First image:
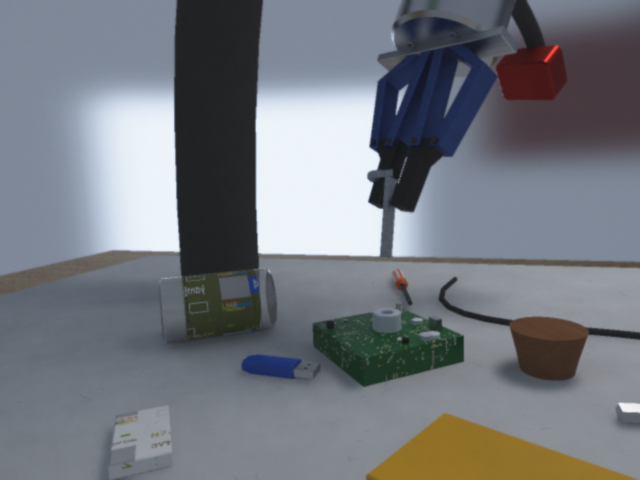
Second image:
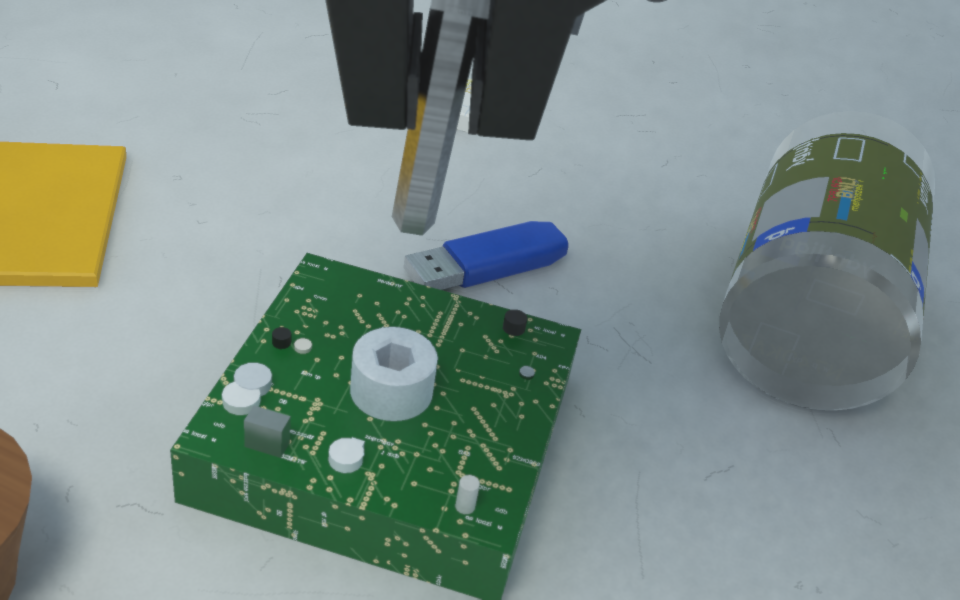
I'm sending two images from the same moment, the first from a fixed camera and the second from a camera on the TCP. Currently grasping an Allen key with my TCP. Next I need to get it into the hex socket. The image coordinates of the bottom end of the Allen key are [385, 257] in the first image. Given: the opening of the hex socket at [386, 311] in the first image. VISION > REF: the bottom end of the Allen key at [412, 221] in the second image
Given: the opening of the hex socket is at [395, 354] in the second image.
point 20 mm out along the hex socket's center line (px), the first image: [386, 281]
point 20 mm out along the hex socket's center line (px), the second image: [403, 280]
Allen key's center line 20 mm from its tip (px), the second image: [428, 144]
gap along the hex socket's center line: 35.1 mm
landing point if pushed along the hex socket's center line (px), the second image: [397, 357]
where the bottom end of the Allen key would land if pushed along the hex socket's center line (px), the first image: [387, 311]
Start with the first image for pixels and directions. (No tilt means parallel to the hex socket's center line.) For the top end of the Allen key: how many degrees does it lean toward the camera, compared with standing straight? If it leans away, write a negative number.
-10.7°
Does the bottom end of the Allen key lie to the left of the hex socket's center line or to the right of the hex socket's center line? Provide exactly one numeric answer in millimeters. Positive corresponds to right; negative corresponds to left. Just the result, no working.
0.1
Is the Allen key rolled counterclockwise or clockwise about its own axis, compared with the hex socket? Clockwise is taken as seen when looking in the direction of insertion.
counterclockwise
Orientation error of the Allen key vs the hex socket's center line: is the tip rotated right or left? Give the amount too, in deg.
5.2 deg left
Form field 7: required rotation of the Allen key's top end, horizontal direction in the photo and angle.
Left, 5.2°
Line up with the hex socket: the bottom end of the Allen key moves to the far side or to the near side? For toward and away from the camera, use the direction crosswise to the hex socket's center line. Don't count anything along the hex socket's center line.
near side
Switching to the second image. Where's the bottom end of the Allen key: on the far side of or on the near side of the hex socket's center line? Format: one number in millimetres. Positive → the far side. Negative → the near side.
-0.8
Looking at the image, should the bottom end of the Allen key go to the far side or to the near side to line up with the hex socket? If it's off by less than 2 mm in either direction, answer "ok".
ok
